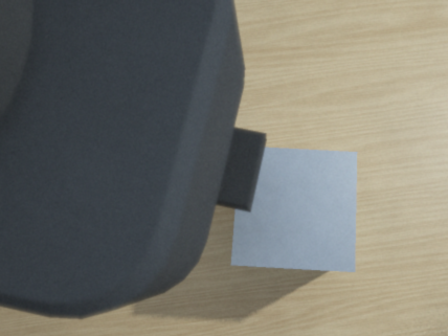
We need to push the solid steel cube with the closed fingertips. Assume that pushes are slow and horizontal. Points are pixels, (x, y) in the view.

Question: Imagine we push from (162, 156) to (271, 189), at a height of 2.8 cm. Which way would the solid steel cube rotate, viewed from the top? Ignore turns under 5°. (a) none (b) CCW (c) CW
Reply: c
